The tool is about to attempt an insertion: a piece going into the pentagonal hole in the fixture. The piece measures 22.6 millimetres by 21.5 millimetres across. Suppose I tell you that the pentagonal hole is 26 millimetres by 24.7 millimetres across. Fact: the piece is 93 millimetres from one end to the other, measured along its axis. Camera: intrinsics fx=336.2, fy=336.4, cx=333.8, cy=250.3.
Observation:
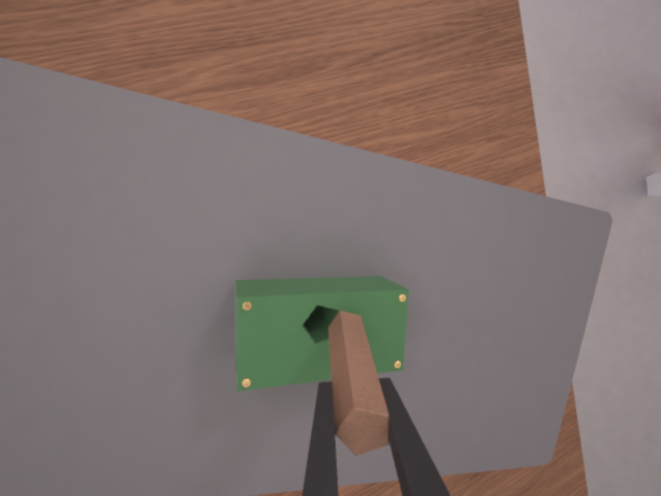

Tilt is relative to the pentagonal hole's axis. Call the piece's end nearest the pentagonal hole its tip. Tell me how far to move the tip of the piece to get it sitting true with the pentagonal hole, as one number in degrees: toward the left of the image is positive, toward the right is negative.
15.5°
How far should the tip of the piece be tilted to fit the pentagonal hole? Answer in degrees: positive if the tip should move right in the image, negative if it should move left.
-15.5°
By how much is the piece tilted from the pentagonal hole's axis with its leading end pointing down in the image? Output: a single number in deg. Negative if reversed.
-4.5
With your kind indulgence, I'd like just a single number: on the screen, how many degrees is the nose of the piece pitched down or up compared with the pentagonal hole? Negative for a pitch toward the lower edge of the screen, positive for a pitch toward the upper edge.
+4.5°
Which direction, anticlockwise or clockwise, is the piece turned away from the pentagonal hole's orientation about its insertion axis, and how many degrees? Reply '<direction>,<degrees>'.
anticlockwise,6.1
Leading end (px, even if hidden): [346, 325]
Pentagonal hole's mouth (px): [323, 324]
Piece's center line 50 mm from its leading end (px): [353, 369]
